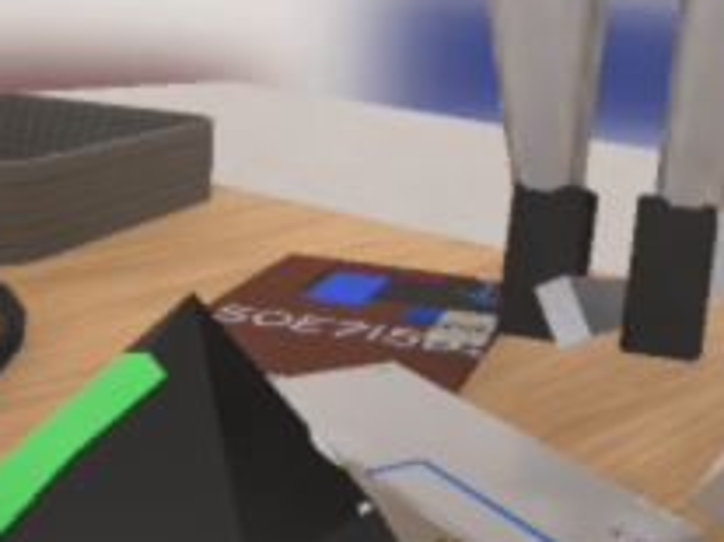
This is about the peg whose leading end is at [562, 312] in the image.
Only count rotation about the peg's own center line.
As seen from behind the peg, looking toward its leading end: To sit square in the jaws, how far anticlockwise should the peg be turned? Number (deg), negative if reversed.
29.1
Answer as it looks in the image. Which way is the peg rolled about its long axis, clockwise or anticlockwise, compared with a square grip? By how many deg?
anticlockwise, 29.1°
